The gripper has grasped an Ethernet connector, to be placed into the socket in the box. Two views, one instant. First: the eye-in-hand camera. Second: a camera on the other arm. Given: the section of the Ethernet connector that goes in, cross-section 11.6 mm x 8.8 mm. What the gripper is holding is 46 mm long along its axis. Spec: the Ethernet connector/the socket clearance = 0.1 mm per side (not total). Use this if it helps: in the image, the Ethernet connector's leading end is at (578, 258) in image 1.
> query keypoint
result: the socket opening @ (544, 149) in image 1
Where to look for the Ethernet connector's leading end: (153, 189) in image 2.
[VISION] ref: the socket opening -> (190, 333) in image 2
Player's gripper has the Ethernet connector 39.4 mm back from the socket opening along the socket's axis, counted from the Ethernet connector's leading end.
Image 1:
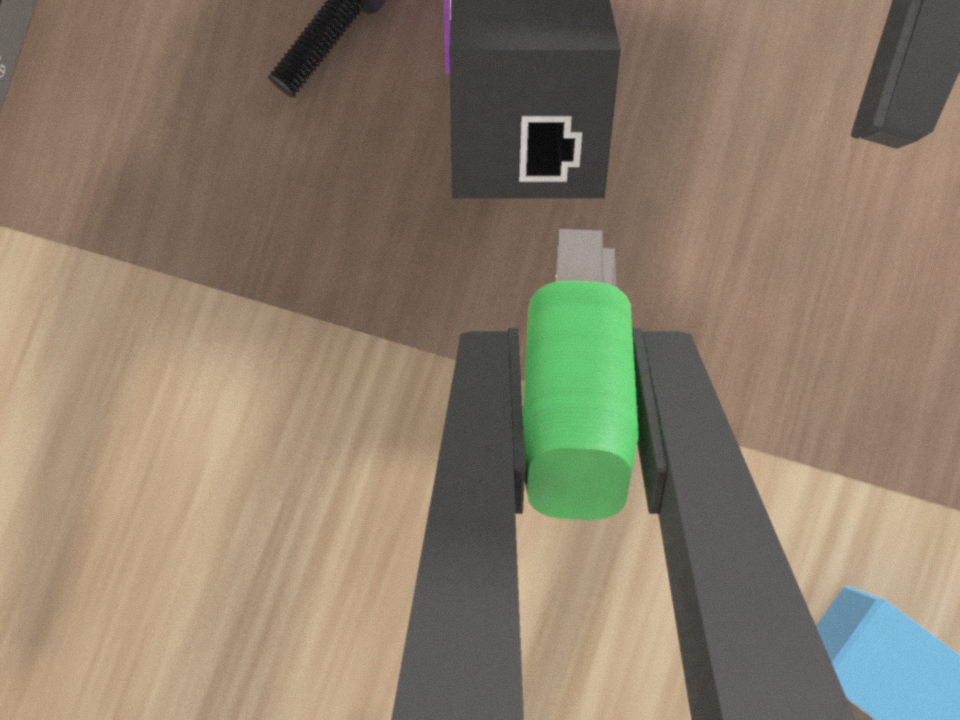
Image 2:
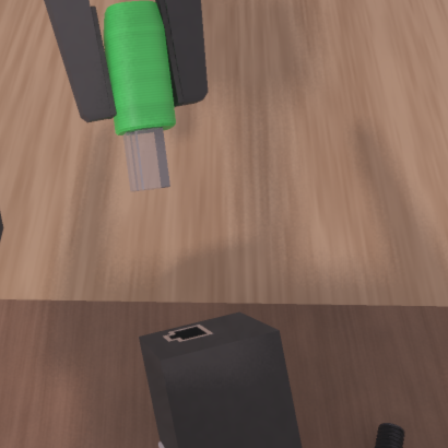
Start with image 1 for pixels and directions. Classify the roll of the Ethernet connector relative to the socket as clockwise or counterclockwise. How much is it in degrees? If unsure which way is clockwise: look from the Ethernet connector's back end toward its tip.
0 degrees
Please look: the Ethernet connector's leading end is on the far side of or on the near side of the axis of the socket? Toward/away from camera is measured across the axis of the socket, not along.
near side
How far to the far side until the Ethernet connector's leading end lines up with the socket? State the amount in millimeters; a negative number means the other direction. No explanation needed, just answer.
4
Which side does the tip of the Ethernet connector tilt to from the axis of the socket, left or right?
right
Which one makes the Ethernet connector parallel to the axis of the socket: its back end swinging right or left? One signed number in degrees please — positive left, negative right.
-4
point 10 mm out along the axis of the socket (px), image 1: (547, 179)
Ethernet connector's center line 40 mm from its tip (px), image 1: (578, 451)
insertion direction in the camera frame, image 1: [0.00, -0.69, 0.72]
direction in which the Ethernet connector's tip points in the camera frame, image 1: [0.07, -0.69, 0.72]
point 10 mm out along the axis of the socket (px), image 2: (182, 296)
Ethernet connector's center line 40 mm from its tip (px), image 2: (132, 32)
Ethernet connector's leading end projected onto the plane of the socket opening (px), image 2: (183, 339)
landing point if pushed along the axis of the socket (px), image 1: (562, 126)
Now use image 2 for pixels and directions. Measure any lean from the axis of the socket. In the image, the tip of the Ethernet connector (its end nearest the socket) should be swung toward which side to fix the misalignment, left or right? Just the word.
right
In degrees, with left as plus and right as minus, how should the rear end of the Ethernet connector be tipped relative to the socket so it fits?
+4°
